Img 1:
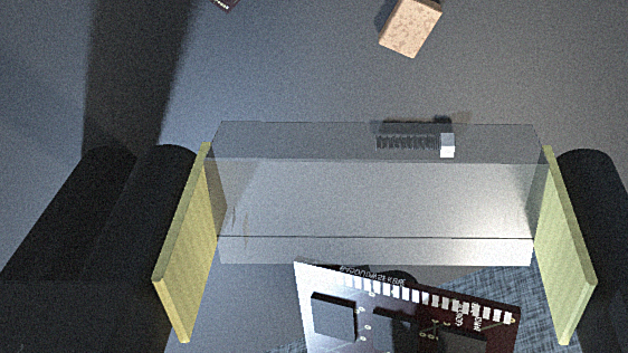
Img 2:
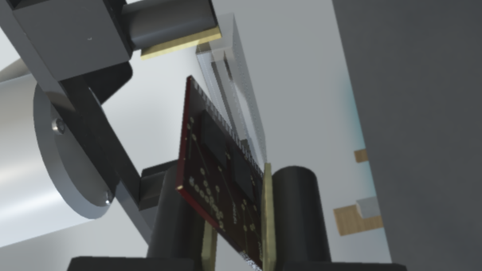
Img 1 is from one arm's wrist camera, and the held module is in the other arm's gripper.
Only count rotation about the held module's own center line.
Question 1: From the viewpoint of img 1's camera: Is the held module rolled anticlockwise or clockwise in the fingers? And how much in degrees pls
29.5° clockwise
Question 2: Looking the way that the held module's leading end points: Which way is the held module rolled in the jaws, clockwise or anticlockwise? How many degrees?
29.5° anticlockwise
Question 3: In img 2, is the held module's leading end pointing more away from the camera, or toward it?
Away
